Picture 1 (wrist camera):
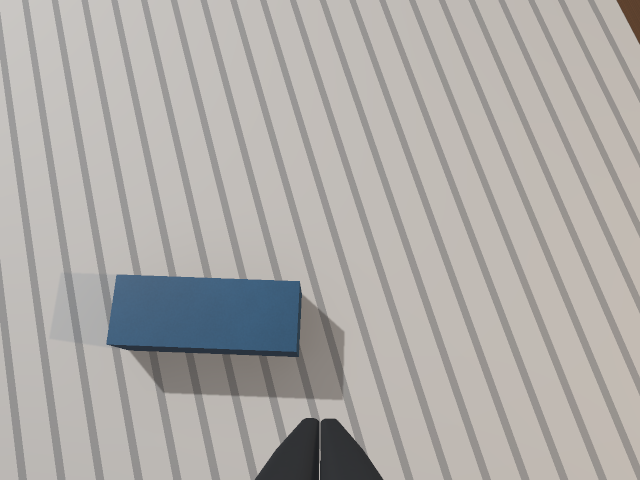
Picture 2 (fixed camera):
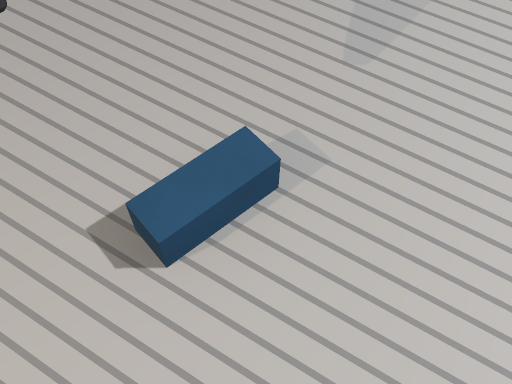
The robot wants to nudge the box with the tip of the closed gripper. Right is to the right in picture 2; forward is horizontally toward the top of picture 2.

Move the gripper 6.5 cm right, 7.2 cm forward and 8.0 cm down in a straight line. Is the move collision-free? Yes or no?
Yes
